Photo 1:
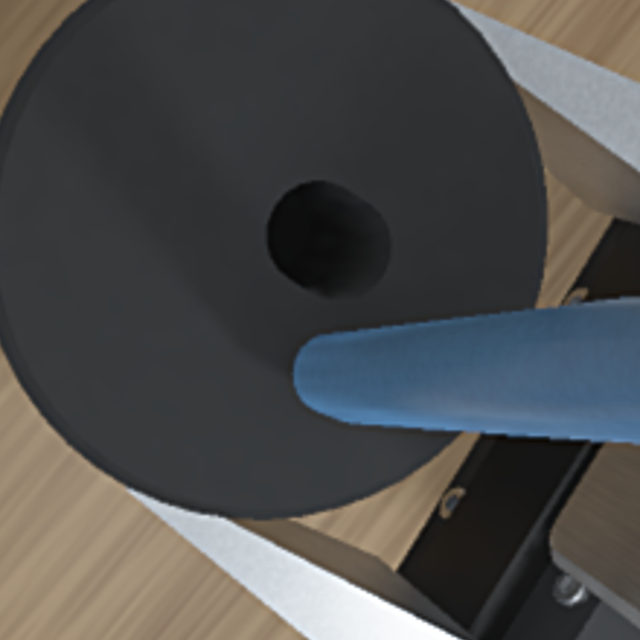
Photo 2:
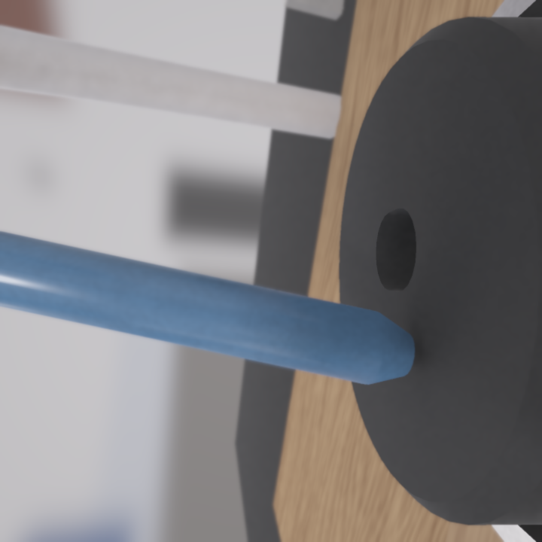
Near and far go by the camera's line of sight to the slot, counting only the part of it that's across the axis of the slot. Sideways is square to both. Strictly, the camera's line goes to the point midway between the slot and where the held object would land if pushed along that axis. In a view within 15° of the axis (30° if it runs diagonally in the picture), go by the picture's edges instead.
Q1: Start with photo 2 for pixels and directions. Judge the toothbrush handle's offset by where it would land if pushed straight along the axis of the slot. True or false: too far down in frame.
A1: True

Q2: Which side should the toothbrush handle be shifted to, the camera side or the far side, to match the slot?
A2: The far side, 6 mm.

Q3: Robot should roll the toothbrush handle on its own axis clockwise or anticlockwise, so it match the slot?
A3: clockwise

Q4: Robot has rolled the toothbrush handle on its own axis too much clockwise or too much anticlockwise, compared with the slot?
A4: anticlockwise

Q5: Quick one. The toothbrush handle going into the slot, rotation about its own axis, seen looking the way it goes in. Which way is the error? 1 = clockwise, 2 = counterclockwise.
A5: 2

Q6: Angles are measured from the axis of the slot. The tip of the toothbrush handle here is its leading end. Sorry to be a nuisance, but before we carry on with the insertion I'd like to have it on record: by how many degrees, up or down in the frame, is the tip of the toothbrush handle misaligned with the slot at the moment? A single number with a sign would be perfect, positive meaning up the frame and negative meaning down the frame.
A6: -12°

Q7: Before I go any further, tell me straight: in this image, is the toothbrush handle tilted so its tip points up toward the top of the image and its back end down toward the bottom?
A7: No
